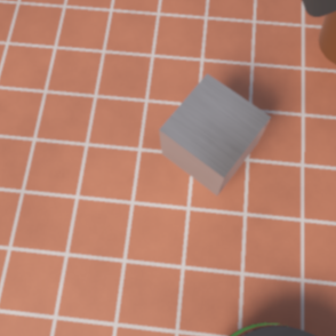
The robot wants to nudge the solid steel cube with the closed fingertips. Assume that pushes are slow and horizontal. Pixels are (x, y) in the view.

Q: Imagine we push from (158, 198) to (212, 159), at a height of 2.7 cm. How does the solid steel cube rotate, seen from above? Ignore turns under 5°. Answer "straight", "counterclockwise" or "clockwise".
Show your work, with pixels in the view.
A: In the view, it goes mostly right.
The center of mass is at (212, 136).
The push's line passes below the center of mass.
Pushing right, below the center of mass, turns it counterclockwise.
Answer: counterclockwise
